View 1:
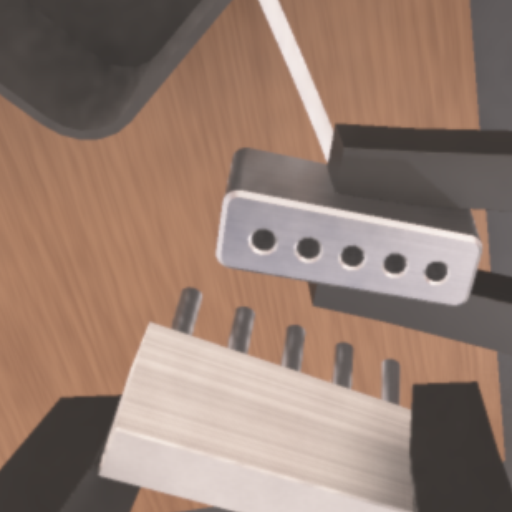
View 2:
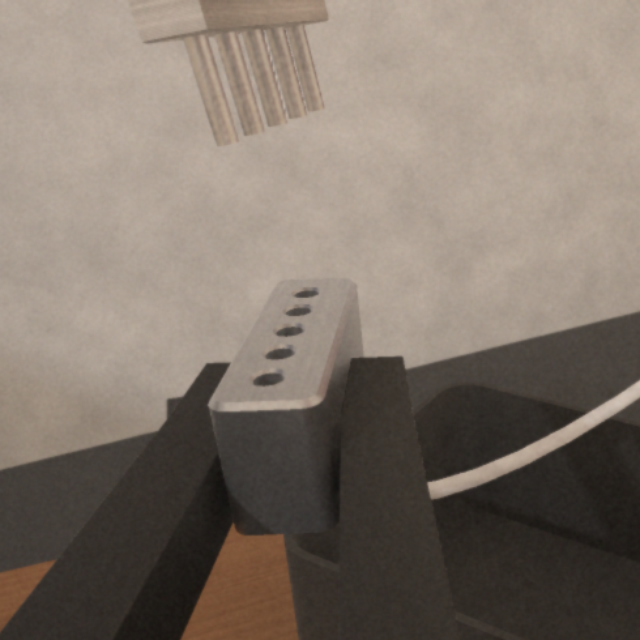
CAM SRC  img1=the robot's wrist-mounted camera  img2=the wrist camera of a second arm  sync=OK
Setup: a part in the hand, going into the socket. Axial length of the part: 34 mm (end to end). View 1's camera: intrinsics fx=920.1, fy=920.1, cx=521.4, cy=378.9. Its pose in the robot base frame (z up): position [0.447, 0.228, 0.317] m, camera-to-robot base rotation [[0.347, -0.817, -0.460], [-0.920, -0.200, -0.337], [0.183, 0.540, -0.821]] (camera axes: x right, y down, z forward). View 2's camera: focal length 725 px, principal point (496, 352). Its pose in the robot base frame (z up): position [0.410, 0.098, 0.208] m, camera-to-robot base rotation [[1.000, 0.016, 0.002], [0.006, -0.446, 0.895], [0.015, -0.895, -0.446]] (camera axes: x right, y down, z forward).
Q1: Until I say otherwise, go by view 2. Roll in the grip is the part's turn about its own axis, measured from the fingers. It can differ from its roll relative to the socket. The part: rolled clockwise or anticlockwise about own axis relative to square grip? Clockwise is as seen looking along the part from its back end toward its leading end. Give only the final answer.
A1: Clockwise
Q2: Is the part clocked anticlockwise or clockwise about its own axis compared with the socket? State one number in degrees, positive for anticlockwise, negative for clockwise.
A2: -12
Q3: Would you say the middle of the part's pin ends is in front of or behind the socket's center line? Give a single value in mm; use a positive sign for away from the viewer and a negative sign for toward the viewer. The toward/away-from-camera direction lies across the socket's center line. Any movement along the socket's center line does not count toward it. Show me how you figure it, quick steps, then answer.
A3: View 2: leading end at (277, 124), socket at (289, 329)
View 1: leading end at (295, 332), socket at (352, 257)
Let g be the gap along the axis, d the offset away from view 2's camera, and s the offset to the right in view 2
s ≈ 2.6 mm
In view 2 it looks 31.5 mm out along the axis: 0.92 g + 0.4 d = 31.5
In view 1 it looks -9.4 mm across the axis (right is positive): -1.0 d + 0.02 s = -9.4
Solving: g = 30.1 mm, d = 9.5 mm
Answer: 9.5
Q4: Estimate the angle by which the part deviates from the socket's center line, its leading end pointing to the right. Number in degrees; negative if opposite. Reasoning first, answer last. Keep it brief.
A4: Leading end at (277, 124)
10 mm back along its center line: (258, 55)
If it were straight, that would be at (268, 54)
The difference has a component of 9.8 px to the left
At about 7.01 px/mm, that's 9.8 / 7.01 = 1.4 mm
Its back end leans asin(1.4 / 10) = 8° that way, so its leading end points to the right
Answer: 8
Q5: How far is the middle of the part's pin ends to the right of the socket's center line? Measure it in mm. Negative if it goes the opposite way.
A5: 2.6
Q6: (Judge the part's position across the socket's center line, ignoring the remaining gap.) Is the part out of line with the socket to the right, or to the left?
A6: right
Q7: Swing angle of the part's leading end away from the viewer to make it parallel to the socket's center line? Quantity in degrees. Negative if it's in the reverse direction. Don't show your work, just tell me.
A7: 4
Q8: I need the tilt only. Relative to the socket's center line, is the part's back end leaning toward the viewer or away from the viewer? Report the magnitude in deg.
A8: Away, 4°
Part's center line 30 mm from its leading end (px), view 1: (274, 478)
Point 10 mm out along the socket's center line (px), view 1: (354, 283)
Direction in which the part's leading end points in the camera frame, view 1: [-0.09, -0.67, 0.74]
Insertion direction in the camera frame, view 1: [-0.18, -0.56, 0.81]
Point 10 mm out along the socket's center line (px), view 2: (280, 270)
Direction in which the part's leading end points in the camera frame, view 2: [0.16, 0.90, 0.41]
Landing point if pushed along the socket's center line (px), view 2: (302, 305)
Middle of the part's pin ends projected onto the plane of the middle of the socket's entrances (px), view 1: (298, 245)
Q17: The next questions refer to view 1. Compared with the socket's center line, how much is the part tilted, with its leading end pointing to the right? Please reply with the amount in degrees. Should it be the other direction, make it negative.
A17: 4
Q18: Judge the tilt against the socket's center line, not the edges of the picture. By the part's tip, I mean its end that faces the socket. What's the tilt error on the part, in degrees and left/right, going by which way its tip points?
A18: 4° right
